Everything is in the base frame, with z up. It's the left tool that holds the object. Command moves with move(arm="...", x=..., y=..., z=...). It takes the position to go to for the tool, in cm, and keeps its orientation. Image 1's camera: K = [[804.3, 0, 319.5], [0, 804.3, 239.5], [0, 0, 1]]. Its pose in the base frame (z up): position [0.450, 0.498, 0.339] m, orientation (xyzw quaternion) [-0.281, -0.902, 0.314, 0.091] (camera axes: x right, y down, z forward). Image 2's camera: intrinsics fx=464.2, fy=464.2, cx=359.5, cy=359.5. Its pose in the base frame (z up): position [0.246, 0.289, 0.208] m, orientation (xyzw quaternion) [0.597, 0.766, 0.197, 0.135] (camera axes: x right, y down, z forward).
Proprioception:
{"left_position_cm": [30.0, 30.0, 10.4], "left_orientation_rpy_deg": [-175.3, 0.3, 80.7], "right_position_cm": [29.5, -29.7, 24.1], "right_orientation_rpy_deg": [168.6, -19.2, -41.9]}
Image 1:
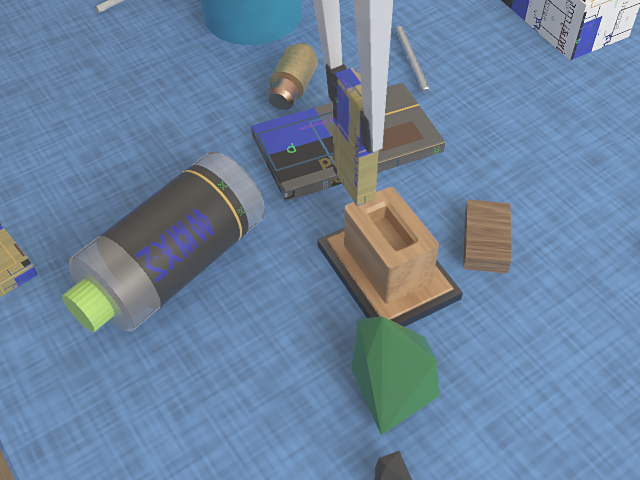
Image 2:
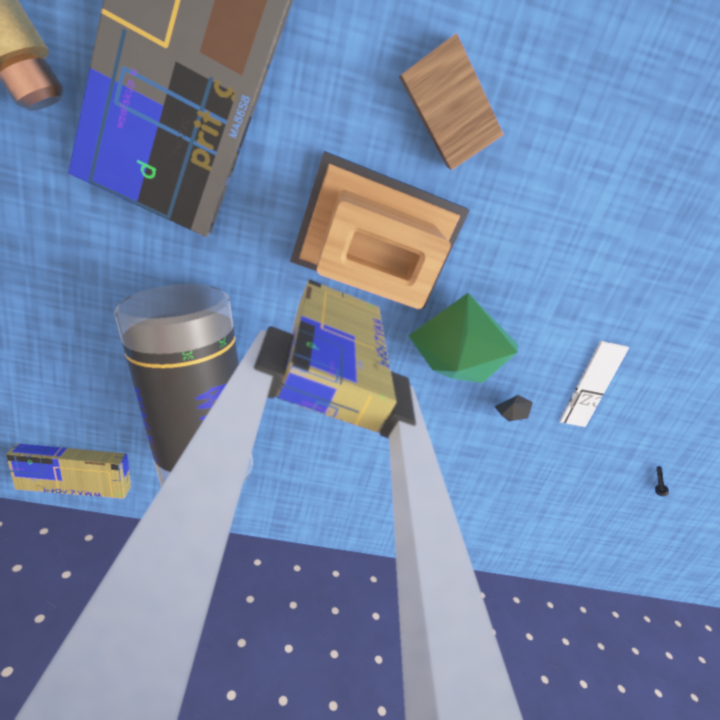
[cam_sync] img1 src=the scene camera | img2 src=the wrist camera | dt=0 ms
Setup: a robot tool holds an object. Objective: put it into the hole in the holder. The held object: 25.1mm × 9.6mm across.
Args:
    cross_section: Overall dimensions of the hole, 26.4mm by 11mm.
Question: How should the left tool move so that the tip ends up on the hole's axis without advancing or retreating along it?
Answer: move(arm="left", x=28.7, y=31.3, z=10.4)
